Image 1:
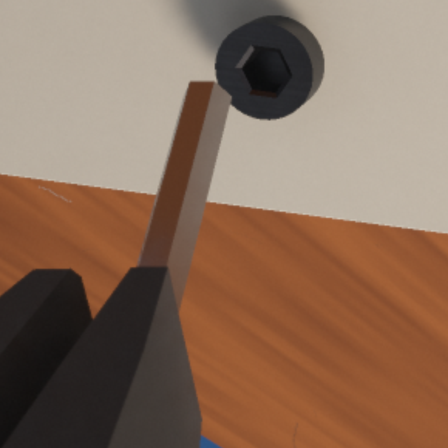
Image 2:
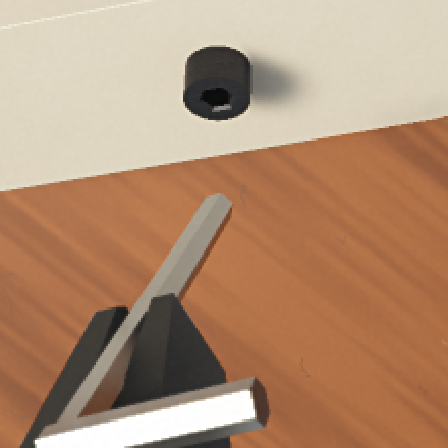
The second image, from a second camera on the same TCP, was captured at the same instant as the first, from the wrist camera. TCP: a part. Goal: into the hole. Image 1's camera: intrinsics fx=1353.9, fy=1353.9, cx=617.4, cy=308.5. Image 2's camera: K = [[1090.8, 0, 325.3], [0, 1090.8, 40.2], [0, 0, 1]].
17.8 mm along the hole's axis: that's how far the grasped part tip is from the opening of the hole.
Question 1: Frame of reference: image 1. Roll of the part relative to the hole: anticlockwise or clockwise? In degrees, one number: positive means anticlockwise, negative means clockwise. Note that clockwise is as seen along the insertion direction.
9

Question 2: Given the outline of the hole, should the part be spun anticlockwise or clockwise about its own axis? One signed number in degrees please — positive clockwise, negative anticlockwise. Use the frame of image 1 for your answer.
9

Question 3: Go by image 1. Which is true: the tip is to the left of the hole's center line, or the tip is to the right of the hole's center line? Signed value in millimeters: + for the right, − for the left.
-0.5

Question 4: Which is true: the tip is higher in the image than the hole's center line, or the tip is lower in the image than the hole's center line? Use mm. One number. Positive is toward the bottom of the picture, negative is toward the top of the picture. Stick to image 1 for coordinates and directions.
-0.8

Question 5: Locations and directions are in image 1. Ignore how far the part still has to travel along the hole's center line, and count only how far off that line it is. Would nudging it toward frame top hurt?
Yes

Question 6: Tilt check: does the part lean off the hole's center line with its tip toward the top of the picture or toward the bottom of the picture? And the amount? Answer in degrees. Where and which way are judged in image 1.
34° up

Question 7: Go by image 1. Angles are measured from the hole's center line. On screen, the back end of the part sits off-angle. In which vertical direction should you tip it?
Up
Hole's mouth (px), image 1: [264, 71]
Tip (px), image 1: [208, 94]
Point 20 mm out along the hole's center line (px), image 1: [208, 108]
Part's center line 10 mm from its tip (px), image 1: [185, 180]
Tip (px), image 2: [219, 206]
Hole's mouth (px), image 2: [217, 99]
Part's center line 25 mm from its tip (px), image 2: [161, 298]
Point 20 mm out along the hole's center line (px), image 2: [212, 218]
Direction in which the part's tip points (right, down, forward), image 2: [0.16, -0.26, 0.95]
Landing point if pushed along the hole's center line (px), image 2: [222, 101]
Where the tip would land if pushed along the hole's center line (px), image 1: [257, 63]

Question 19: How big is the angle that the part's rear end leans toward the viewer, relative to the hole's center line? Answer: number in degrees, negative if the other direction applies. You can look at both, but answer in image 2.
31

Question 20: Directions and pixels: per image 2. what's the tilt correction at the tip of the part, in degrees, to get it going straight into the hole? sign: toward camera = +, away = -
+31°
